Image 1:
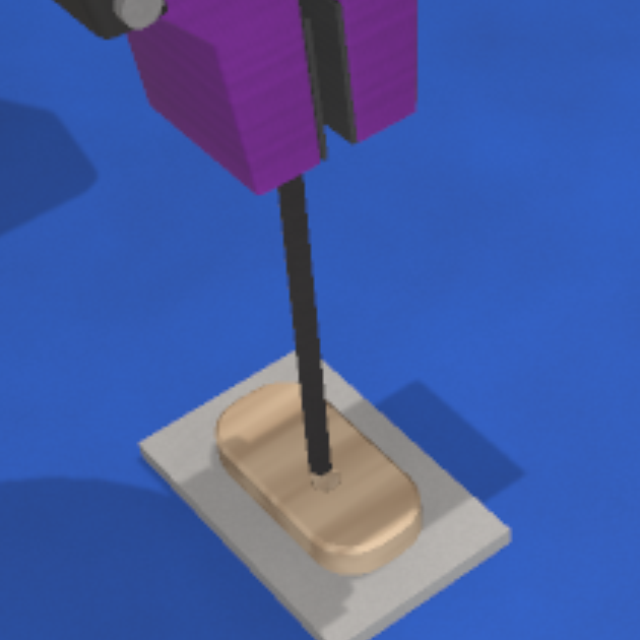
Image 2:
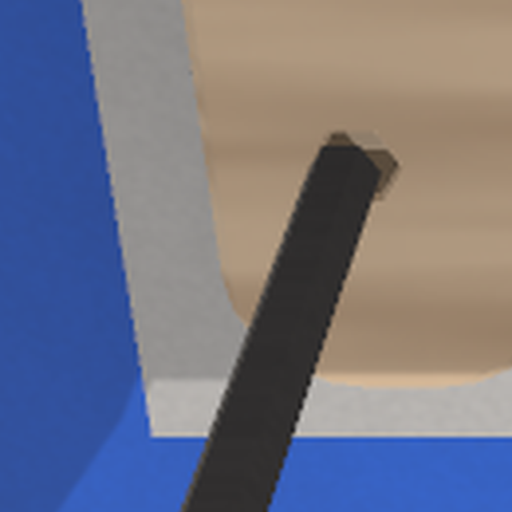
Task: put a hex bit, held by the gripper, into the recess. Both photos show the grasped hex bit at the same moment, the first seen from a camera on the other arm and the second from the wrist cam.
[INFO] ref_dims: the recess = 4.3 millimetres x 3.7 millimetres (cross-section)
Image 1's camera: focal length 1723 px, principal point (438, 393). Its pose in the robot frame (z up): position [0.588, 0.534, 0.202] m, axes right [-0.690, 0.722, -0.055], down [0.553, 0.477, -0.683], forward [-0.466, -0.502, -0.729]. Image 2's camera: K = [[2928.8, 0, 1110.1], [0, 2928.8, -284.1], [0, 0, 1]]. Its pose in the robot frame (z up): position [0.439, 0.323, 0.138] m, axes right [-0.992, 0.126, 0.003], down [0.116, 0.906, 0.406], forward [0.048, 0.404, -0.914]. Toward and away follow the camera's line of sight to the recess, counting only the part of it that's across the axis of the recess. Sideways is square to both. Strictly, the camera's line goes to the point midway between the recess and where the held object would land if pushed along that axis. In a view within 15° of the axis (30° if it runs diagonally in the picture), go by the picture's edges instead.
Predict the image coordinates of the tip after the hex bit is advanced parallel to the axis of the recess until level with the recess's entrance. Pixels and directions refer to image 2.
(353, 151)
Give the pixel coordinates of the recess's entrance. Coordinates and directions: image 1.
(325, 479)
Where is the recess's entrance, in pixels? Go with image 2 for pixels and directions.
(356, 166)
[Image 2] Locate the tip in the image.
(345, 171)
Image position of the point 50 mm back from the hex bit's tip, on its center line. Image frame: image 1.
(292, 205)
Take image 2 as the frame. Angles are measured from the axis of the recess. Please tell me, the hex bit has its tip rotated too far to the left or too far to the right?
Too far to the left.
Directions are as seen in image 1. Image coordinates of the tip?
(320, 467)
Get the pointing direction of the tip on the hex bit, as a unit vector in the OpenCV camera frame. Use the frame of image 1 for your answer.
[0.02, 0.69, 0.72]
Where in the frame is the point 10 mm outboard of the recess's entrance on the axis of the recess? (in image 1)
(318, 434)
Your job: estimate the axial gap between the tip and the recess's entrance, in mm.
1.9 mm
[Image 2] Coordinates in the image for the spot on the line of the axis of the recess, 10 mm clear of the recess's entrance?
(308, 278)
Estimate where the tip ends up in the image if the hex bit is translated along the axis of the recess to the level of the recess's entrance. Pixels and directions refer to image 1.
(321, 476)
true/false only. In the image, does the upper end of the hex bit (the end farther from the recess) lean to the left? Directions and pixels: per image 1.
false
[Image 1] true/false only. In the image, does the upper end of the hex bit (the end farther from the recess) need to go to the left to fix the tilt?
true
